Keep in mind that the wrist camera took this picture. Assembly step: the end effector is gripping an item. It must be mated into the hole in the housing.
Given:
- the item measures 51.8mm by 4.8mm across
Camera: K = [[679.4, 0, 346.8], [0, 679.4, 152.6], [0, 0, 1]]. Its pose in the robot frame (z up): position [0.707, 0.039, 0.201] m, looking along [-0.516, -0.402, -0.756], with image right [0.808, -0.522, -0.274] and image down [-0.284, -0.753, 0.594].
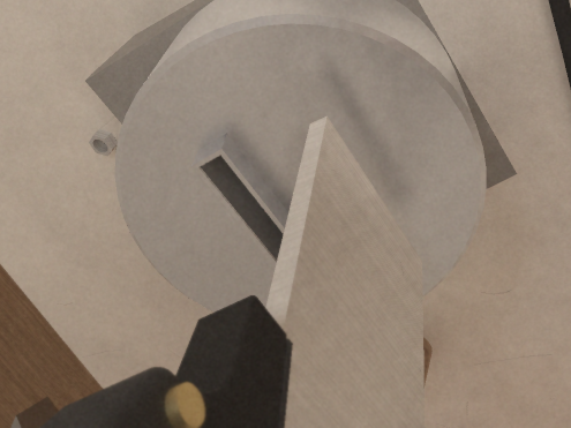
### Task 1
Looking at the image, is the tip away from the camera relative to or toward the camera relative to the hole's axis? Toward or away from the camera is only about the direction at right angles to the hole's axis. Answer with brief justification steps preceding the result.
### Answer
Tip at (369,196), hole at (267,233)
Gap along the axis ≈ 7.7 mm
Pushed straight in, it lands at (368,181)
Its miss has a component of 59.1 px toward the camera
Scale that way ≈ 3.07 px/mm
Offset = 59.1 / 3.07 = 19.3 mm
So: Toward
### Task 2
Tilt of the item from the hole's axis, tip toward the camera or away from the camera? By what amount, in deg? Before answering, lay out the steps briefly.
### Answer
Tip at (369,196)
50 mm back along its center line: (356,349)
If it were straight, that would be at (377,331)
The difference has a component of 21.0 px away from the camera
At about 3.85 px/mm, that's 21.0 / 3.85 = 5.5 mm
Its tail end leans asin(5.5 / 50) = 6° that way, so its tip points toward the camera
So: Toward, 6°
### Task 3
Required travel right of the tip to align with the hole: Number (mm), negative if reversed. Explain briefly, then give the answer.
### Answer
Tip at (369,196), hole at (267,233)
Gap along the axis ≈ 7.7 mm
Pushed straight in, it lands at (368,181)
Its miss has a component of 97.0 px right
Scale that way ≈ 3.64 px/mm
Offset = 97.0 / 3.64 = 26.6 mm
So: -26.6
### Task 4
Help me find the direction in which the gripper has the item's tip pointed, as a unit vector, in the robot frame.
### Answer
[-0.20, 0.05, -0.98]
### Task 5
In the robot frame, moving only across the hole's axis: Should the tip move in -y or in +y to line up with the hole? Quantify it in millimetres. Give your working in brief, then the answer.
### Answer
Move right ≈ -26.6 mm, along [0.77, -0.59, -0.26]
Move away from the camera ≈ 19.2 mm, along [-0.56, -0.81, 0.19]
y: -26.6 × -0.59 + 19.2 × -0.81 = 0.1 mm
So: +y, 0.1 mm
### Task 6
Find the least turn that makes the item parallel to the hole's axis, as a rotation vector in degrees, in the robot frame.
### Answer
[-2, 7, 1]
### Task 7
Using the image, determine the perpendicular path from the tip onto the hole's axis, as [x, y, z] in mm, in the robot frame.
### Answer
[-31.1, 0.1, 10.6]
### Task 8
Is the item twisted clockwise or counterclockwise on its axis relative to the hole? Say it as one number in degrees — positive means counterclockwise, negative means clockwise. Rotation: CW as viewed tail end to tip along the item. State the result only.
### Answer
-2
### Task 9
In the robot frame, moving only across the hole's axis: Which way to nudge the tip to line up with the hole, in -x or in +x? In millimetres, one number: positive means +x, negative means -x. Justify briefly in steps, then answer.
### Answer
Move right ≈ -26.6 mm, along [0.77, -0.59, -0.26]
Move away from the camera ≈ 19.2 mm, along [-0.56, -0.81, 0.19]
x: -26.6 × 0.77 + 19.2 × -0.56 = -31.2 mm
So: -31.2
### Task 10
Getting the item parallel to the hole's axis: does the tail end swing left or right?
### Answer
Right
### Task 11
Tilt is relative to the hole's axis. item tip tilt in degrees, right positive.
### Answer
4
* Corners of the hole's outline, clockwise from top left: (200,167), (220,156), (328,292), (309,301)
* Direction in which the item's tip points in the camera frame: [0.08, -0.56, 0.83]
